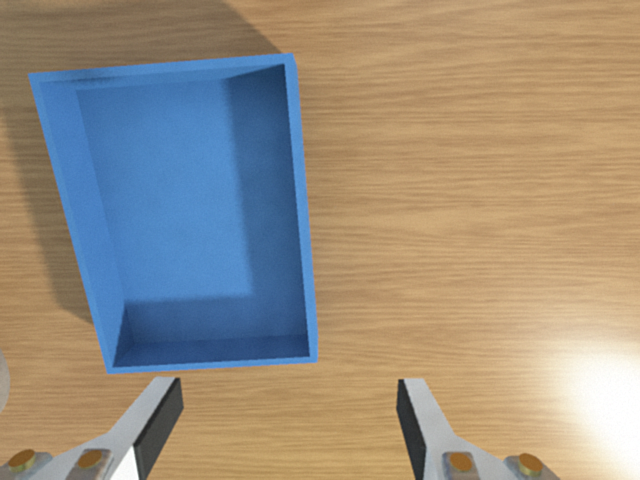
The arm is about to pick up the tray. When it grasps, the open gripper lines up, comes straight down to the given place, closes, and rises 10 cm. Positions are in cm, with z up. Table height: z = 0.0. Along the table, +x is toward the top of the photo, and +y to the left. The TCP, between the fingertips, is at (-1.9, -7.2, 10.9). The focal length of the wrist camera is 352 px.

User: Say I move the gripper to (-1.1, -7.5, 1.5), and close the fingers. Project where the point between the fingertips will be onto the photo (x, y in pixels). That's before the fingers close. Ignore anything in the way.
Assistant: (309, 265)

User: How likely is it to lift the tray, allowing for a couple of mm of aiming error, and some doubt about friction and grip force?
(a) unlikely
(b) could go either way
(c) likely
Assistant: c

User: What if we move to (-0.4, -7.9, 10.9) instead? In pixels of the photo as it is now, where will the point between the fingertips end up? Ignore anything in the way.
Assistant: (310, 350)
